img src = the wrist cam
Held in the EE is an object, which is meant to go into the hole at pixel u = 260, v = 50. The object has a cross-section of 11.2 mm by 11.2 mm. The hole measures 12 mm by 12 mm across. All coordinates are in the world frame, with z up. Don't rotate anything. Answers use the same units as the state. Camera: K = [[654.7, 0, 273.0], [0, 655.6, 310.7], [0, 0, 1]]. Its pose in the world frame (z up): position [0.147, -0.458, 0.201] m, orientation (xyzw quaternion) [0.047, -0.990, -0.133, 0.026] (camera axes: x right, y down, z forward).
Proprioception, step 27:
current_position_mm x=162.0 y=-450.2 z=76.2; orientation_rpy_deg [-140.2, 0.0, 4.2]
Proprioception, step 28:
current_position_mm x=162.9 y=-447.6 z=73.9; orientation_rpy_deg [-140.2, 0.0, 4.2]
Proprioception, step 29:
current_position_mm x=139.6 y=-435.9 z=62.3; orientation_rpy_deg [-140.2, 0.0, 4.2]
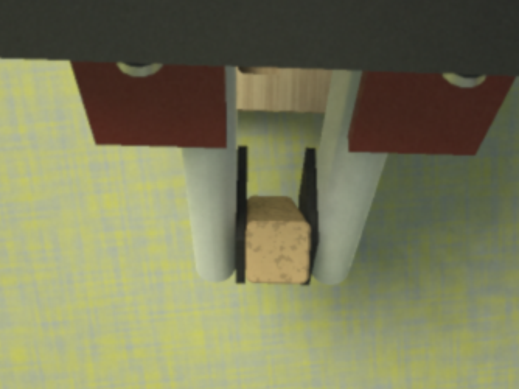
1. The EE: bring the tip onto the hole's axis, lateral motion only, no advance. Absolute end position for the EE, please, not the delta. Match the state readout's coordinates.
x=145.3 y=-476.6 z=62.3
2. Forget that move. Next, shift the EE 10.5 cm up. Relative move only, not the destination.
x=0.0 y=0.0 z=105.0
